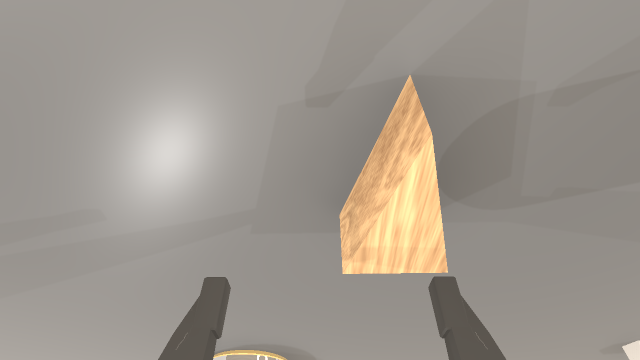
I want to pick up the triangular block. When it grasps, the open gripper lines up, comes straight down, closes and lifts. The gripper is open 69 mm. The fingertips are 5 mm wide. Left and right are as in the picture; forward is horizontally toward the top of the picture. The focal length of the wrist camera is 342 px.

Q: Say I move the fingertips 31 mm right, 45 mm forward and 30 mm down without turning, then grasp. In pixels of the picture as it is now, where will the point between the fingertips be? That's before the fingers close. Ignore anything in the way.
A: (430, 123)

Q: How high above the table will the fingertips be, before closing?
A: 18 mm

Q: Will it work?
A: Yes

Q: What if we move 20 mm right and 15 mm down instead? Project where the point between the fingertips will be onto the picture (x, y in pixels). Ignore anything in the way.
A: (380, 245)

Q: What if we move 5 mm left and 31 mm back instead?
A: (316, 319)
